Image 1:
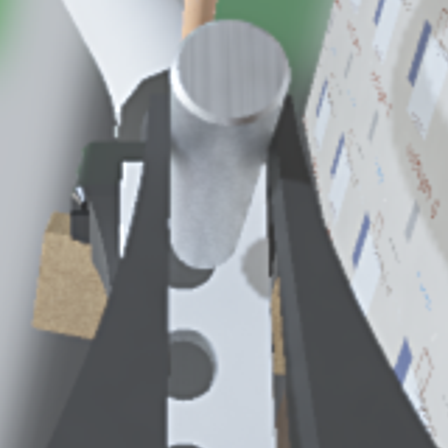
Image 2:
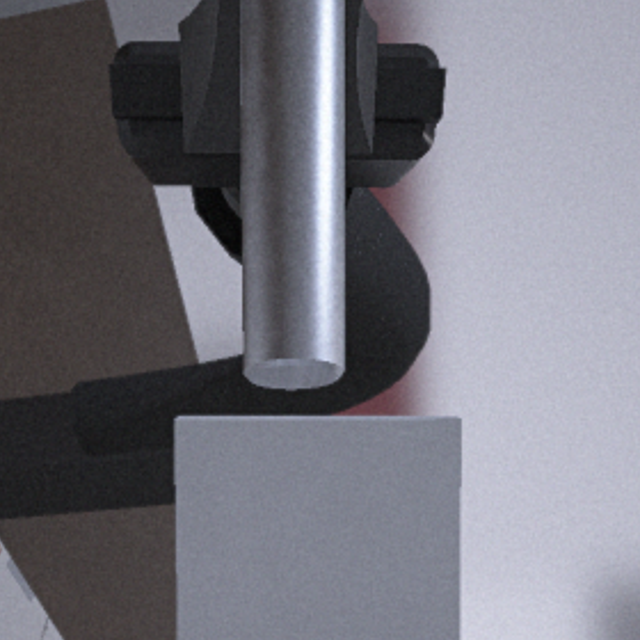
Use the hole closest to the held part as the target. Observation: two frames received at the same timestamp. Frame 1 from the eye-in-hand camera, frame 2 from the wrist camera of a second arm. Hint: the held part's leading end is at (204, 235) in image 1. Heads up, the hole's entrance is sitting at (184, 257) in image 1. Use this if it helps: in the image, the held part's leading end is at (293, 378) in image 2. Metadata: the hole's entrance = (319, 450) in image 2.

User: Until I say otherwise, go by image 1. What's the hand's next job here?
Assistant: Shift the held part 5.3 mm left and 3.2 mm down in the image. Then guide it straight in.
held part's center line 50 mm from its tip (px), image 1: (213, 176)
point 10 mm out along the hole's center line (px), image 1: (185, 249)
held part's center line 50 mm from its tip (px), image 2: (292, 100)
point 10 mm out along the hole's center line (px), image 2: (319, 398)
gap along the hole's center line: 13.0 mm
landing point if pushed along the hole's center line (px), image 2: (293, 447)
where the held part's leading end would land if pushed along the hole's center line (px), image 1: (202, 246)

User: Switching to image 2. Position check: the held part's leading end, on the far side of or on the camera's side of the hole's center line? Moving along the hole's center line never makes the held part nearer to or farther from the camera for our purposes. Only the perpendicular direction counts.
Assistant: camera's side

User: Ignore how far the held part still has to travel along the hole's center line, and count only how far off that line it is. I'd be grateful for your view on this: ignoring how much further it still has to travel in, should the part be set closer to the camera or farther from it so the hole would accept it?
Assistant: farther
